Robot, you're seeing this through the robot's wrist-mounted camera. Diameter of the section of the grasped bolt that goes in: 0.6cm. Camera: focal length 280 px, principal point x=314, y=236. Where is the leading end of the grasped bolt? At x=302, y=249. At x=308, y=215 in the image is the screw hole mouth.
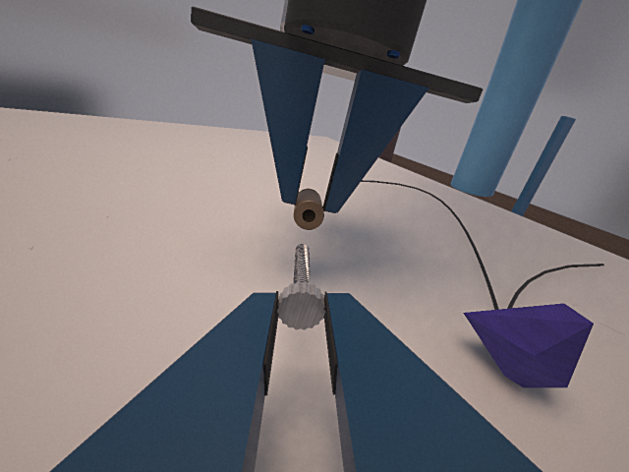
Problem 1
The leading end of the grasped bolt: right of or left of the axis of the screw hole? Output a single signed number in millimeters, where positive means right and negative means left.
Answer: -3.3
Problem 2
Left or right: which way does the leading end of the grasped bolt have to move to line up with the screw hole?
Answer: right
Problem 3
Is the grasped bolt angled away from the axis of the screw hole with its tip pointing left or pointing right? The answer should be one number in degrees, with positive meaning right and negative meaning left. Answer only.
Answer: 0
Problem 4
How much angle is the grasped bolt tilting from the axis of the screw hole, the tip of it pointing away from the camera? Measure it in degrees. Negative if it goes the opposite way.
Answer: -3
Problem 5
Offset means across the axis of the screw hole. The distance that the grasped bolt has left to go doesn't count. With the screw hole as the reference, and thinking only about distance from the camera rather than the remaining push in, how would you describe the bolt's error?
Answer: Further from the camera than the target
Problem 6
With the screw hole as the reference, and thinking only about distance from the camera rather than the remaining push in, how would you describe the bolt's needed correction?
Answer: Closer to the camera
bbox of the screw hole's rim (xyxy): [302, 209, 315, 222]
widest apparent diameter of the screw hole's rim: 14 px
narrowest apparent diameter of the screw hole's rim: 13 px
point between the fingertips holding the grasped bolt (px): x=301, y=303
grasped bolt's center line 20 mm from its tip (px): x=301, y=275
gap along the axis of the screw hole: 27.2 mm
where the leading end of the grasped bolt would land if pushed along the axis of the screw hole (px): x=302, y=227
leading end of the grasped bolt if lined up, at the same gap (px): x=309, y=235
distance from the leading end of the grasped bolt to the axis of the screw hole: 7.0 mm
